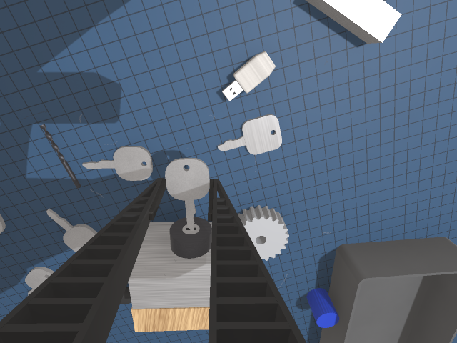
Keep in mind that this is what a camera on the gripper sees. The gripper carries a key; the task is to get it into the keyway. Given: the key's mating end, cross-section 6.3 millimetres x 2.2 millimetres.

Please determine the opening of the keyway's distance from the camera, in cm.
19.1 cm

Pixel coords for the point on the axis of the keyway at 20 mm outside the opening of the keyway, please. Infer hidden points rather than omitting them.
(190, 205)

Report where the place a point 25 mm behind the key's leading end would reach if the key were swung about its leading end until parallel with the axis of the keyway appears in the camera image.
(192, 198)

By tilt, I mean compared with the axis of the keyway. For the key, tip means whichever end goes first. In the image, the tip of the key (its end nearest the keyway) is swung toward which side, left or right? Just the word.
right

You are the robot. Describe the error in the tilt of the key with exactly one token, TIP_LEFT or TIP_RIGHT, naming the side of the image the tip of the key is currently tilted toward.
TIP_RIGHT

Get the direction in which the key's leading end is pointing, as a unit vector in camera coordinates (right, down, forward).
[0.04, 0.94, 0.33]

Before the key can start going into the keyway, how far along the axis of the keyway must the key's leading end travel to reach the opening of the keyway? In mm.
6.2 mm

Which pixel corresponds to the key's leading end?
(192, 229)

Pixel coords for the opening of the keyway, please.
(191, 228)

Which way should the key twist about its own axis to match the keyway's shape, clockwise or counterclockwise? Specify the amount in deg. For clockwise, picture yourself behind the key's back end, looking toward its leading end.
Hard to tell from this view: somewhere between 7° clockwise and 36° counterclockwise. A closer look or another angle would help.

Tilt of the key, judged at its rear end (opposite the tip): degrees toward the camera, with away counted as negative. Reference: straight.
-6°

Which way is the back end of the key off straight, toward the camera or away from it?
Away from the camera, by 6°.

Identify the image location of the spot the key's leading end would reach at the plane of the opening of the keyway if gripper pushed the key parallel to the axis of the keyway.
(192, 237)

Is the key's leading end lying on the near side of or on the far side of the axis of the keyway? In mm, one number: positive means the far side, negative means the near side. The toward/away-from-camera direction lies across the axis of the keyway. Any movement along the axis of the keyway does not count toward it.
-9.4

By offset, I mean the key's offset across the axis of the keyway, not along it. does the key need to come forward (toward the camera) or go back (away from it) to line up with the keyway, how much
back, 9.4 mm

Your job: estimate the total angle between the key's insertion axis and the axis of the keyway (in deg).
7
